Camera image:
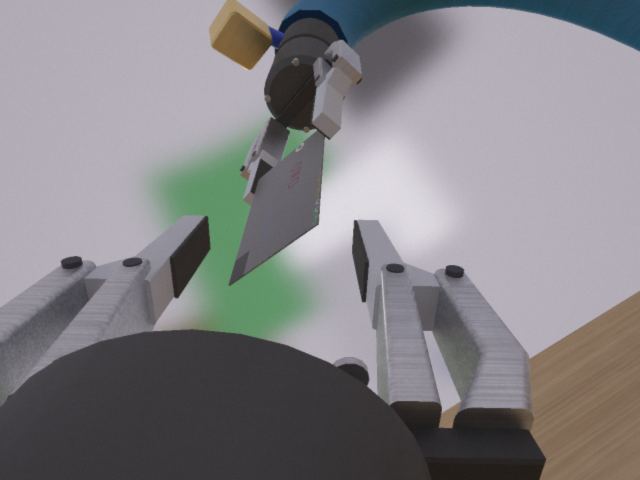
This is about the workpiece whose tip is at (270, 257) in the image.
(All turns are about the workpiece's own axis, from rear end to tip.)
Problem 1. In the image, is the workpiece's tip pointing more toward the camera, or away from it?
toward
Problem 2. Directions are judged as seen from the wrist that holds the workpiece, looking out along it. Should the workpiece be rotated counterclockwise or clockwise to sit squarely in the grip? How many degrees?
clockwise, 7°
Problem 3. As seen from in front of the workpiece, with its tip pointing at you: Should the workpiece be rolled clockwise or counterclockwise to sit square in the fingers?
counterclockwise
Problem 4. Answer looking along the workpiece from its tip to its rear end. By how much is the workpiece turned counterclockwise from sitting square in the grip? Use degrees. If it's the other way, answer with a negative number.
-7
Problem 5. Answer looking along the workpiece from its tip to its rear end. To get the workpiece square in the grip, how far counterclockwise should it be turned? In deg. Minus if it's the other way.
7
